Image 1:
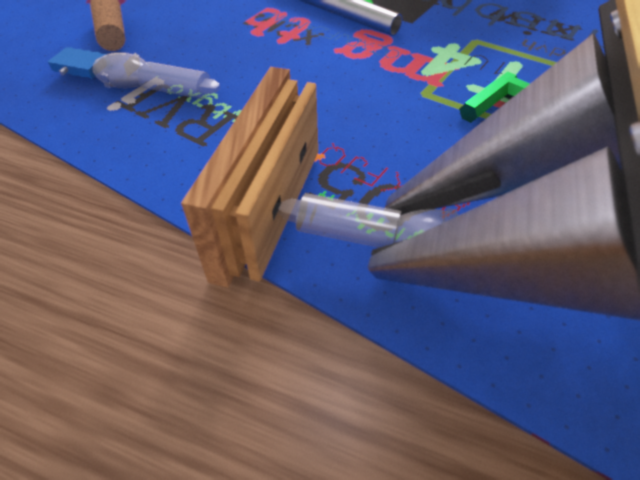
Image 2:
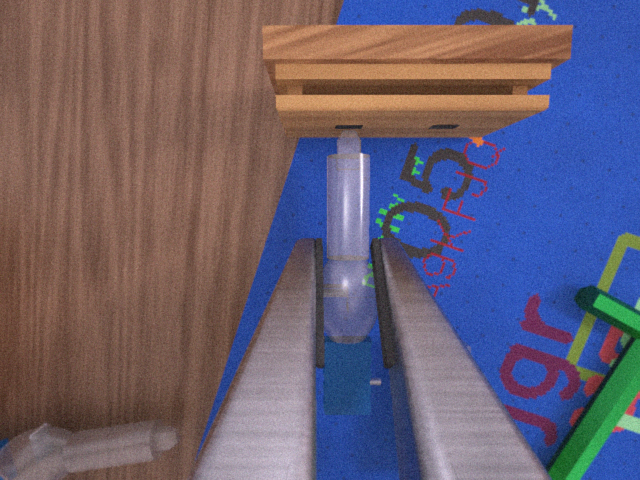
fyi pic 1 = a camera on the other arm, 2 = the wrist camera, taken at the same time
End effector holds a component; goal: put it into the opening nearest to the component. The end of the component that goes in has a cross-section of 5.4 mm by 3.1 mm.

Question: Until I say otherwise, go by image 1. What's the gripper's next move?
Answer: It's lined up and straight, so guide it straight in.
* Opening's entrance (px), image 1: [276, 207]
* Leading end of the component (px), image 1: [280, 207]
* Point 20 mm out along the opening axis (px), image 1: [352, 222]
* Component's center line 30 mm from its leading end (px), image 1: [397, 230]
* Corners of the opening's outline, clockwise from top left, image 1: [280, 194], [281, 204], [273, 221], [271, 210]
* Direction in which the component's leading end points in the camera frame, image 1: [-0.96, -0.20, 0.20]
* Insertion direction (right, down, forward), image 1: [-0.96, -0.20, 0.20]
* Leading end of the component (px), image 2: [348, 131]
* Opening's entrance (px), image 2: [348, 127]
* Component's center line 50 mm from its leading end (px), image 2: [347, 337]
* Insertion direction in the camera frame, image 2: [0.00, -1.00, -0.09]
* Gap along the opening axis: 1.1 mm
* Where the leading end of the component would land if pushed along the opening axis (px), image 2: [348, 126]
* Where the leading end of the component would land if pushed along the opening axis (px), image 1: [276, 207]
